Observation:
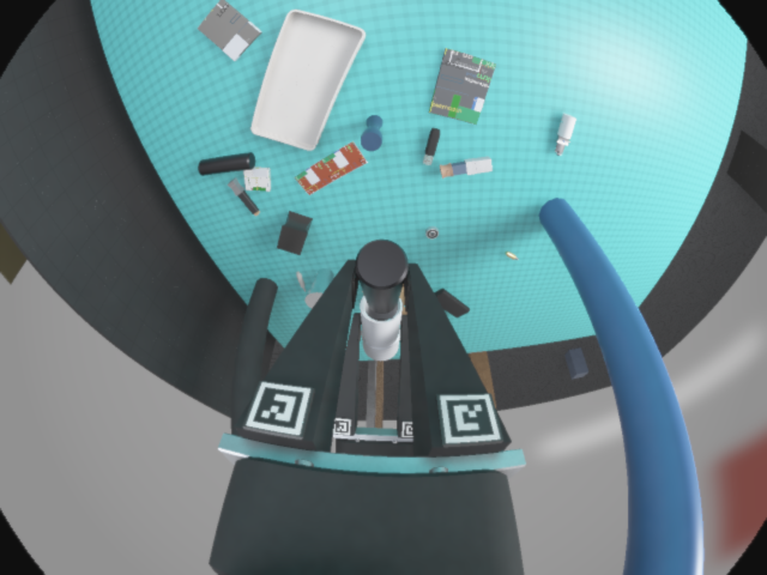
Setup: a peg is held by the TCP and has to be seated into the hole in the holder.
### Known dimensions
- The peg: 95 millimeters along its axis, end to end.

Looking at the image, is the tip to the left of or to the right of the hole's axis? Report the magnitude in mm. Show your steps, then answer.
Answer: Tip at (382,298), hole at (381,305)
Gap along the axis ≈ 11.4 mm
Pushed straight in, it lands at (382,305)
Its miss has a component of 1.1 px to the right
Scale that way ≈ 1.15 px/mm
Offset = 1.1 / 1.15 = 1.0 mm
Final answer: 1.0 mm right
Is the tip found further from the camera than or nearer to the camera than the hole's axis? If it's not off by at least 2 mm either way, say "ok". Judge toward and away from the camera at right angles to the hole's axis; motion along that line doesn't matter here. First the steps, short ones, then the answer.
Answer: Tip at (382,298), hole at (381,305)
Gap along the axis ≈ 11.4 mm
Pushed straight in, it lands at (382,305)
Its miss has a component of 0.4 px nearer to the camera
Scale that way ≈ 0.95 px/mm
Offset = 0.4 / 0.95 = 0.4 mm
Final answer: ok
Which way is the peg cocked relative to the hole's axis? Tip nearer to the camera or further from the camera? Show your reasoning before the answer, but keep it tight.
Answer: Tip at (382,298)
50 mm back along its center line: (382,283)
If it were straight, that would be at (383,256)
The difference has a component of 23.0 px nearer to the camera
At about 1.11 px/mm, that's 23.0 / 1.11 = 20.7 mm
Its tail end leans asin(20.7 / 50) = 24° that way, so its tip points further from the camera
Final answer: further
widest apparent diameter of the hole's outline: 34 px
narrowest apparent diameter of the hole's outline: 28 px
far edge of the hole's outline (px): (381,291)
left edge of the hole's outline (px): (364,304)
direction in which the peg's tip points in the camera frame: [-0.01, 0.20, 0.98]
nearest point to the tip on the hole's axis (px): (381,297)
